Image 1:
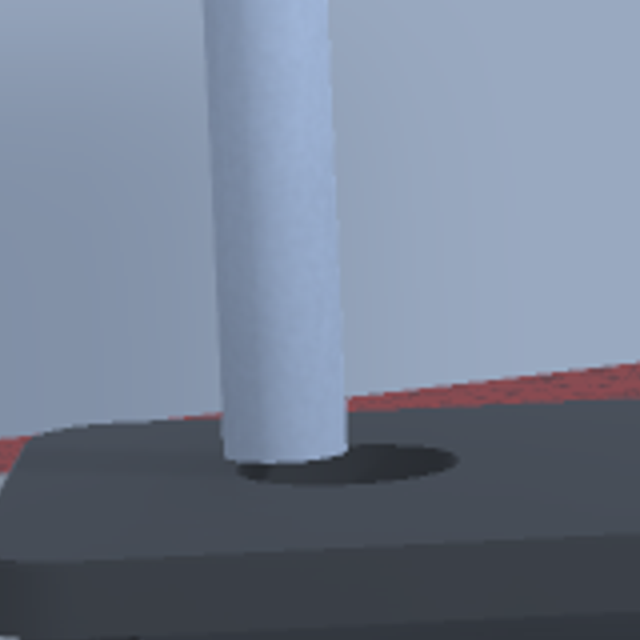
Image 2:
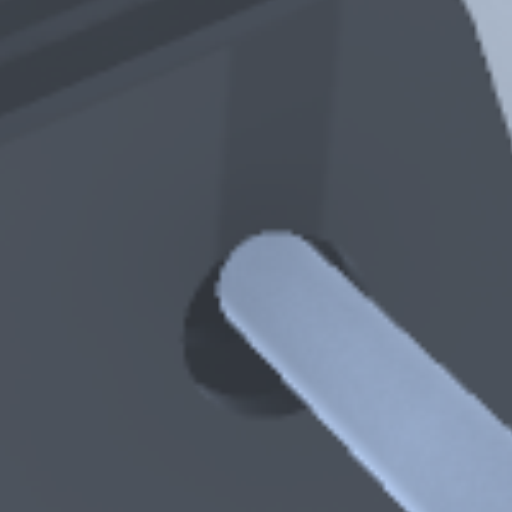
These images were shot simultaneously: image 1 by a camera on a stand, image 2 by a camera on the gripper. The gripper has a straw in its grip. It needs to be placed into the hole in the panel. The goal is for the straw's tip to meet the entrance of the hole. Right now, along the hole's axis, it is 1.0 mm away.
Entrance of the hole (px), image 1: [347, 464]
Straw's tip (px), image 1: [285, 451]
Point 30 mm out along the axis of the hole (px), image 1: [328, 36]
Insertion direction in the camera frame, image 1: [0.04, 1.00, 0.08]
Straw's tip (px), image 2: [270, 283]
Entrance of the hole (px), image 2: [278, 326]
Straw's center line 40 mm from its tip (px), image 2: [470, 483]
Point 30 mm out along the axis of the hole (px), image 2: [420, 473]
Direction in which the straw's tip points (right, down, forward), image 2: [-0.47, -0.28, 0.84]
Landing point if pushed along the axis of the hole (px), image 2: [266, 279]
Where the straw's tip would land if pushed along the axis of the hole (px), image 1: [286, 466]
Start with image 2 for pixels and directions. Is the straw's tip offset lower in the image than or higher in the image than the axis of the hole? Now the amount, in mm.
Higher, 4.3 mm
